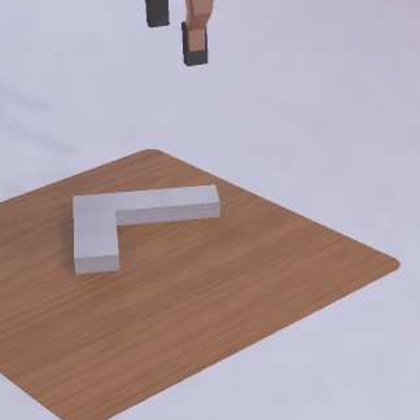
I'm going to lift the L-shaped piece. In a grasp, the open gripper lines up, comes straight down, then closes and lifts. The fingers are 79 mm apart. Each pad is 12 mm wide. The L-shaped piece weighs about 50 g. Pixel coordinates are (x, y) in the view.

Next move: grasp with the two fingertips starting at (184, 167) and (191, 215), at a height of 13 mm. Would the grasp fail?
Yes
